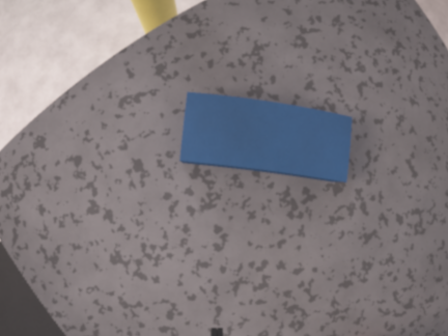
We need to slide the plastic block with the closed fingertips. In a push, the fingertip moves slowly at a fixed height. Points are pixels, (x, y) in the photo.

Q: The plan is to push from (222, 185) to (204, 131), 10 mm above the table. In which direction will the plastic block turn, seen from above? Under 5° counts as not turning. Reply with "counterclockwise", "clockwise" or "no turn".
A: clockwise
